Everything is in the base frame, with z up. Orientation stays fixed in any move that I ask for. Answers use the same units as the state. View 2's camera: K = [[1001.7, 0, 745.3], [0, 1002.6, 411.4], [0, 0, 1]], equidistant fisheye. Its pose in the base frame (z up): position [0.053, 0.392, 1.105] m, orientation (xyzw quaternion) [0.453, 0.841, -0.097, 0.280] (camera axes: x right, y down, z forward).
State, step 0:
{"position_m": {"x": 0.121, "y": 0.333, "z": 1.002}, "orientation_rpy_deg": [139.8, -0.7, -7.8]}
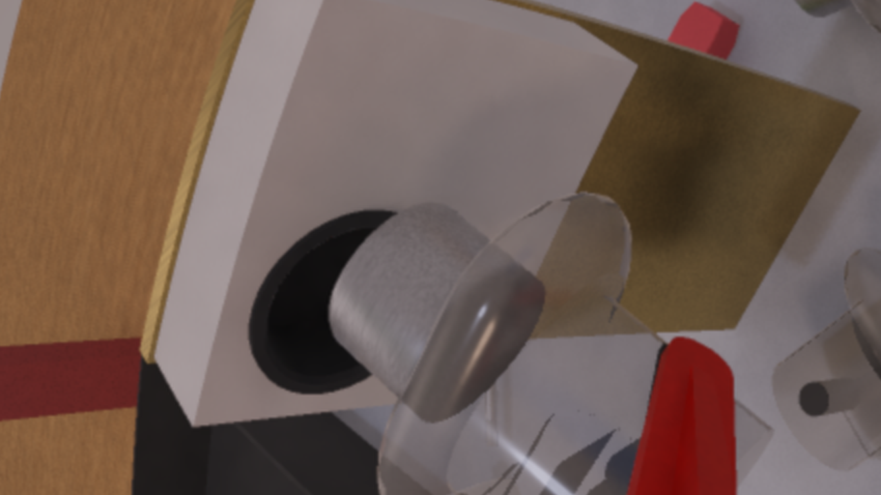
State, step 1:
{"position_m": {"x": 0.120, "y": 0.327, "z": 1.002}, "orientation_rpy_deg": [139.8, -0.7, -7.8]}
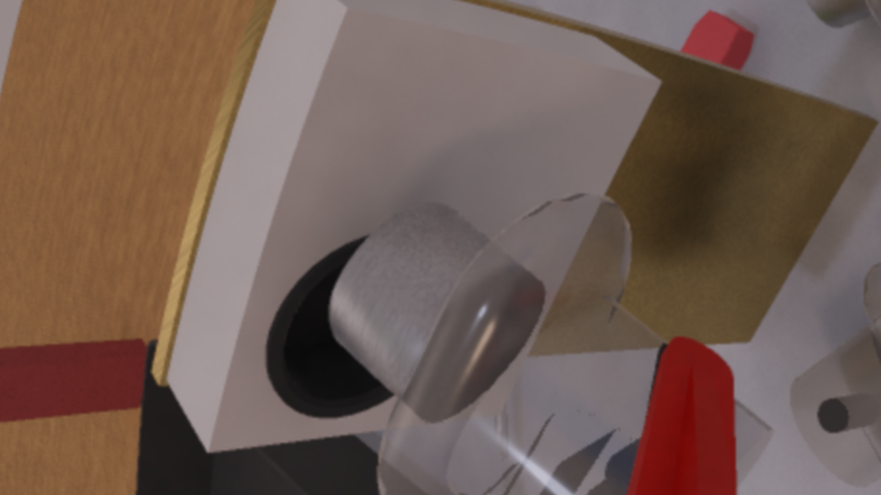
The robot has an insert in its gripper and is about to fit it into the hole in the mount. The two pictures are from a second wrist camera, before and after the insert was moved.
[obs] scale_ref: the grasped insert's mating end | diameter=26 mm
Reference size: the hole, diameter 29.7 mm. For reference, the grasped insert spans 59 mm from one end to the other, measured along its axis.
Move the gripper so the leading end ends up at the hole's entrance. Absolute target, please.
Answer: {"x": 0.135, "y": 0.320, "z": 0.997}
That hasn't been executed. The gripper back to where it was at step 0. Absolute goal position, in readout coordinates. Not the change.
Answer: {"x": 0.121, "y": 0.333, "z": 1.002}
